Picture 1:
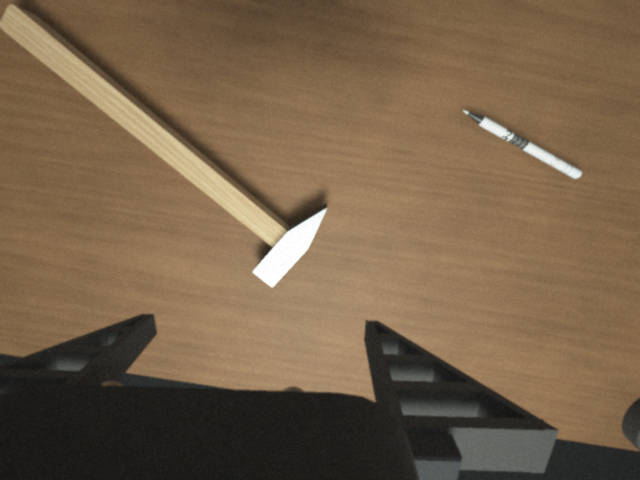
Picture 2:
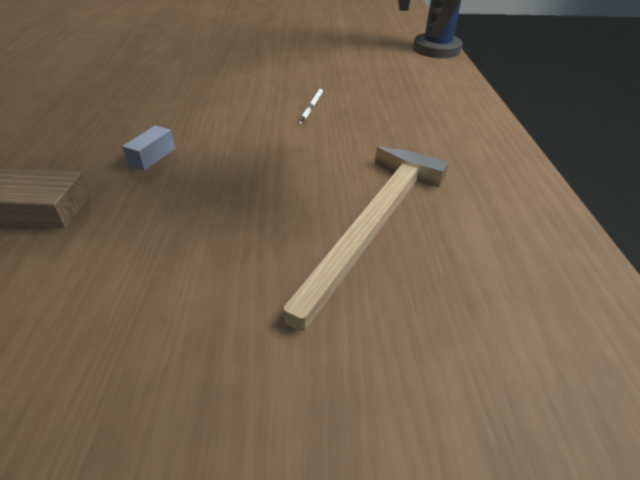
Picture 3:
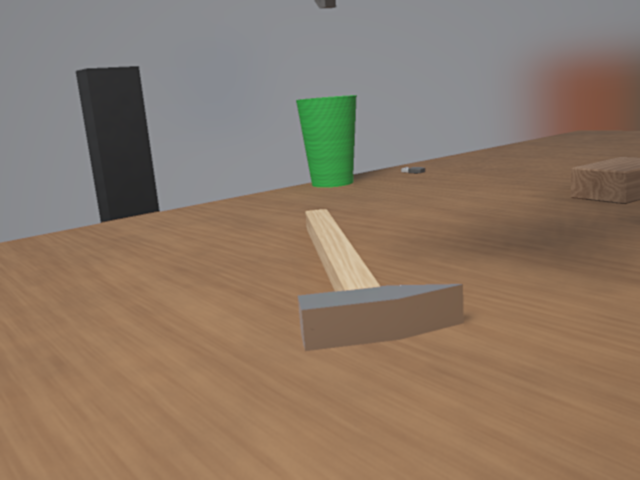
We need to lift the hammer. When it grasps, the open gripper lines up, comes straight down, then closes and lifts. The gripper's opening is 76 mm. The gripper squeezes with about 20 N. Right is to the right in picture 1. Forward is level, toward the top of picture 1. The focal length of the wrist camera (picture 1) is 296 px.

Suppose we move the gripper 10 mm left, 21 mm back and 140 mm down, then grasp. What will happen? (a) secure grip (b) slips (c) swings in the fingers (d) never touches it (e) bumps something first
d
